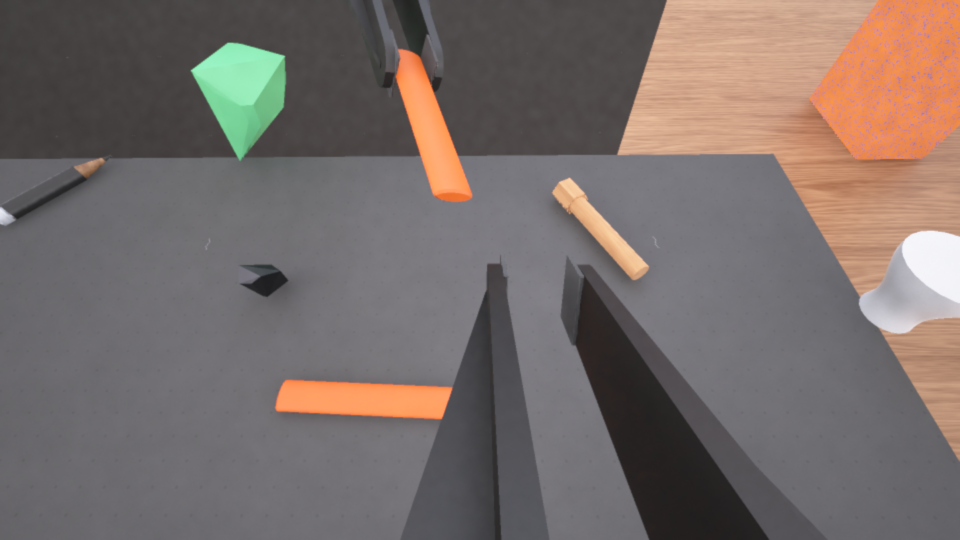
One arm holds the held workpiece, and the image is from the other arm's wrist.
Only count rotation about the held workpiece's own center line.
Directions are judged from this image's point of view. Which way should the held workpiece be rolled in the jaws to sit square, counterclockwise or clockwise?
Counterclockwise
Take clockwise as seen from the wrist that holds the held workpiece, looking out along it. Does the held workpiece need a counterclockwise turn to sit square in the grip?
No
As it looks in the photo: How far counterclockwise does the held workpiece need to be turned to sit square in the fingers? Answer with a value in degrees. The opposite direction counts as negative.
6.4
